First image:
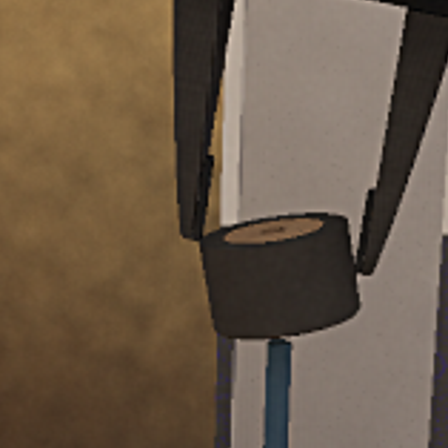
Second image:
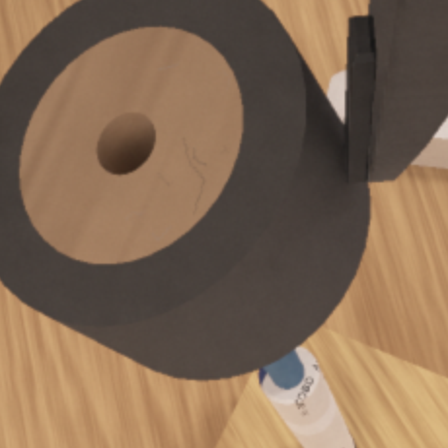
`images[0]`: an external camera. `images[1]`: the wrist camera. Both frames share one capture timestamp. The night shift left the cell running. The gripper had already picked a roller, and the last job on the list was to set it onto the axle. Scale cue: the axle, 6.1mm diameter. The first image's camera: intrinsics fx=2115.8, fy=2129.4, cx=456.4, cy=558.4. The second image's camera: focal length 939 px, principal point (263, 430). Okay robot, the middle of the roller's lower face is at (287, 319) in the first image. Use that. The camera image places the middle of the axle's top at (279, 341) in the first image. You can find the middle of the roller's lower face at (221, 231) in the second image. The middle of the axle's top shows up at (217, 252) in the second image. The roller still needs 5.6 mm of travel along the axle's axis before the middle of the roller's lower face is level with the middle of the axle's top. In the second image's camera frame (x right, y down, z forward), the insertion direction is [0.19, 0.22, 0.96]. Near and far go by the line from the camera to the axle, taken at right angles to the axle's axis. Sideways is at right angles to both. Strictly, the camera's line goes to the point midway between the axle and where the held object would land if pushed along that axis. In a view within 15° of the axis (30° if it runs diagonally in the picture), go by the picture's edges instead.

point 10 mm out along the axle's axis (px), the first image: (281, 301)
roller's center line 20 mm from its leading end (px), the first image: (274, 238)
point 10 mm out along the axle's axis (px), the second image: (196, 216)
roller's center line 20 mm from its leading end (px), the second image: (136, 152)
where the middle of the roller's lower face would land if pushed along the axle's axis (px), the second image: (232, 250)
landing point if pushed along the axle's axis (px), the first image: (286, 342)

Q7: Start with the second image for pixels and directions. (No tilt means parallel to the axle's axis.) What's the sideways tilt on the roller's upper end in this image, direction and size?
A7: Left, 10°

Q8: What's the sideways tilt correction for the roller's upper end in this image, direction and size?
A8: Right, 10°
